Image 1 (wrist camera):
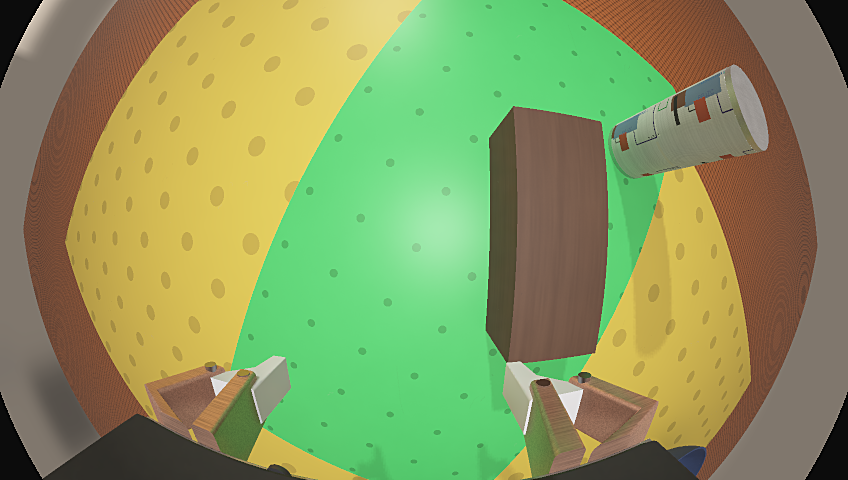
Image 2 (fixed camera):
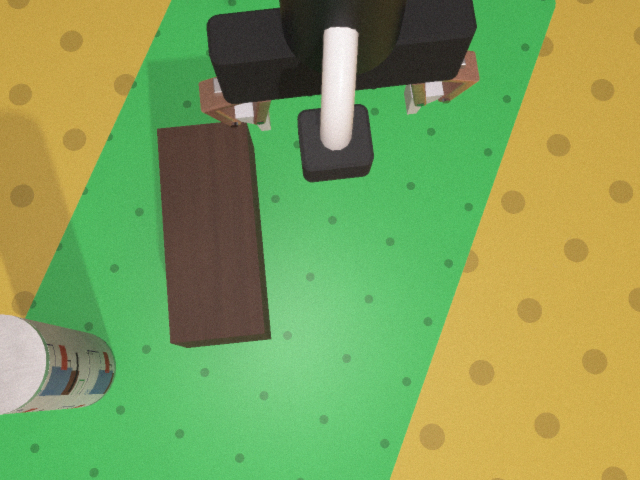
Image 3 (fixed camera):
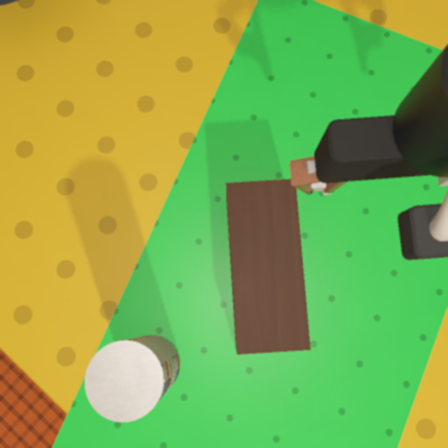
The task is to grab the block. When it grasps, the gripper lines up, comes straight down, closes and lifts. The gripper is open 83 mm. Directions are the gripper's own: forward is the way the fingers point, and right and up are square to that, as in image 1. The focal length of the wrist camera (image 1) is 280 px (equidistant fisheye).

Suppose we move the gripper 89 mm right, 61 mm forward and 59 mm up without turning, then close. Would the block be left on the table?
No

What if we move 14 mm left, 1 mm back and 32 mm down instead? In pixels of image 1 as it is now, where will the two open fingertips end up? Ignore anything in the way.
[272, 428] and [462, 444]

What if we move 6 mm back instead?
[281, 380] and [509, 387]

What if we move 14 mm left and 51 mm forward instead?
[304, 329] and [453, 333]

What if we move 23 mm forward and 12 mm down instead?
[312, 373] and [488, 377]

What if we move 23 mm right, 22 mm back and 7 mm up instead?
[323, 394] and [588, 381]

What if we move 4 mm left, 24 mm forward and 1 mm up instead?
[301, 347] and [481, 352]

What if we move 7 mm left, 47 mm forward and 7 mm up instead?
[311, 319] and [466, 322]

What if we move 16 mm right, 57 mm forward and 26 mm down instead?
[359, 369] and [499, 367]
